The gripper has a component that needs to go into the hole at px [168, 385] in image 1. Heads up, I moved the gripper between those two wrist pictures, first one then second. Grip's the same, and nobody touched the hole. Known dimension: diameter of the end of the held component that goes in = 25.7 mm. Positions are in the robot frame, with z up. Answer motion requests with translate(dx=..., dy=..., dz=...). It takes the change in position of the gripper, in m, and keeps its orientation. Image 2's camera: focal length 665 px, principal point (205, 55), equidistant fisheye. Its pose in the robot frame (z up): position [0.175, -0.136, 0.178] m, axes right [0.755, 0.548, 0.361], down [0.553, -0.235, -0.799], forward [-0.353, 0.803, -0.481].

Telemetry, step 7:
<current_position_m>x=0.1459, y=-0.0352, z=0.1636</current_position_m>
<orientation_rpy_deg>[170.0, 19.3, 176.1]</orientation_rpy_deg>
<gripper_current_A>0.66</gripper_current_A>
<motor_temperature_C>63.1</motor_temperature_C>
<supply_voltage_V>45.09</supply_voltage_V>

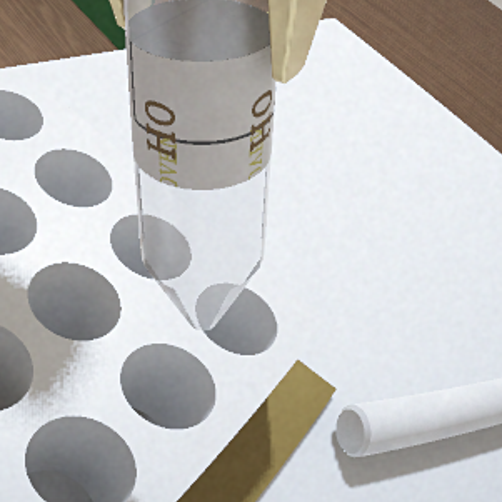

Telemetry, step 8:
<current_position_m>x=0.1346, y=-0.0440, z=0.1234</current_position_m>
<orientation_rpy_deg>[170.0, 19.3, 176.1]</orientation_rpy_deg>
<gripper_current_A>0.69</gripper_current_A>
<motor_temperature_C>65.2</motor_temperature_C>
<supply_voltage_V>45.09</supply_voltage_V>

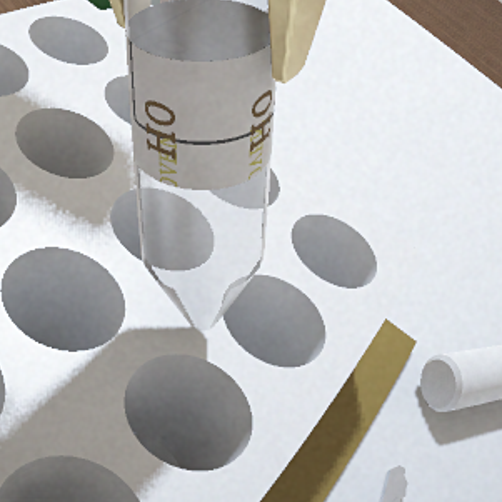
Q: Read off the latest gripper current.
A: 0.69 A
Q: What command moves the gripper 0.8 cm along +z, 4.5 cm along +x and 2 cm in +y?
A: translate(dx=0.0450, dy=0.0200, dz=0.0080)
